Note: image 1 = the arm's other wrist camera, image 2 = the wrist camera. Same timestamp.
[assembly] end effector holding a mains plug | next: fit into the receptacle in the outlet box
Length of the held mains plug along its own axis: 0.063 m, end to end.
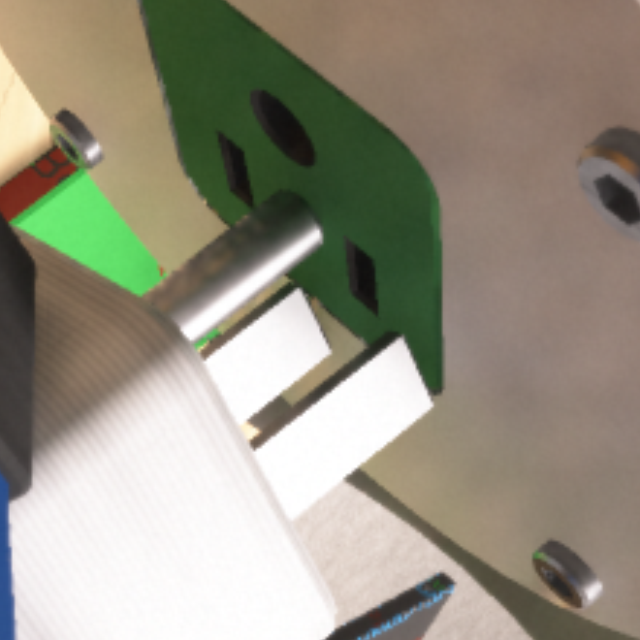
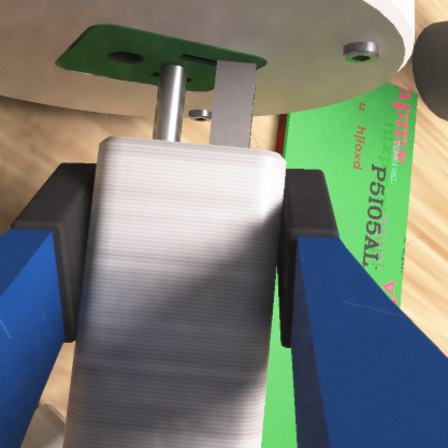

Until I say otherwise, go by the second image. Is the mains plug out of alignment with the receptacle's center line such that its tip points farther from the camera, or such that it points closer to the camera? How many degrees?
closer, 1°
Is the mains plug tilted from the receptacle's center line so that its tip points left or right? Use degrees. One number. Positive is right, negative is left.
3
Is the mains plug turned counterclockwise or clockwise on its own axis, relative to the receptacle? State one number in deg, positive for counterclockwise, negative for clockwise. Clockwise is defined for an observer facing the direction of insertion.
31
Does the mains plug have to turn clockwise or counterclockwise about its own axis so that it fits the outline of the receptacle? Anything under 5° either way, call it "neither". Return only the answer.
clockwise
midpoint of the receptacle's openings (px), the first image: (290, 181)
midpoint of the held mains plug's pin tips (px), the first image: (336, 282)
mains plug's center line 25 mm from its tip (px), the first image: (55, 502)
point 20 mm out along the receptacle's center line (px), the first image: (66, 376)
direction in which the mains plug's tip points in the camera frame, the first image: [0.78, -0.62, 0.10]
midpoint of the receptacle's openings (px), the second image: (158, 64)
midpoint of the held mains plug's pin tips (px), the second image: (208, 69)
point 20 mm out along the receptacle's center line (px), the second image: (152, 179)
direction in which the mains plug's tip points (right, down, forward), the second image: [0.09, -0.99, 0.10]
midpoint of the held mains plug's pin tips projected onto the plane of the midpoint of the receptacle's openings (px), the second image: (208, 65)
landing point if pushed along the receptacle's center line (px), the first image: (342, 276)
